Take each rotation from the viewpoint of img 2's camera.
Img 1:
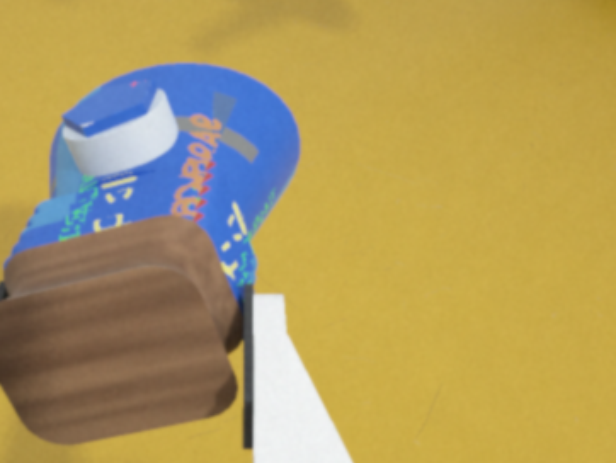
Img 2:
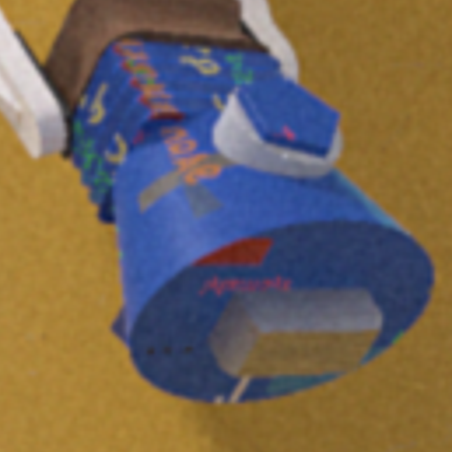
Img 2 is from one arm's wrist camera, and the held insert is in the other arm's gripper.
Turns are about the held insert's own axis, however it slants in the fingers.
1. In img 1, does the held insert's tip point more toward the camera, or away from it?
Away
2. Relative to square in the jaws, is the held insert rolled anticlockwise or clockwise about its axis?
Clockwise
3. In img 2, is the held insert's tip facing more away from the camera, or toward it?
Toward
